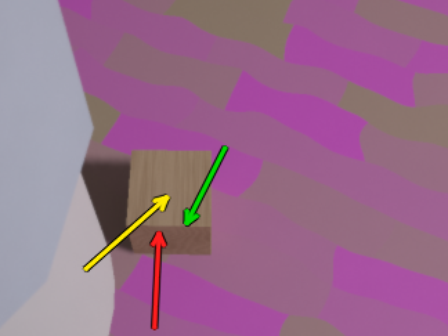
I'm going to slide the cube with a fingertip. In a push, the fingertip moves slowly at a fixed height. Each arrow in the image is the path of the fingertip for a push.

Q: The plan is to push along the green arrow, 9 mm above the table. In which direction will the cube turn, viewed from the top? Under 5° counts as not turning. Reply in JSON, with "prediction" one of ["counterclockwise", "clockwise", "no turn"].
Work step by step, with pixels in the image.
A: The push goes from [225, 147] to [186, 223].
In the image, it goes mostly down.
The center of mass is at [172, 203]. Projected to the push's height, it's at [173, 211].
The push's line passes right of the center of mass.
Pushing down, right of the center of mass, turns it clockwise.
Answer: {"prediction": "clockwise"}
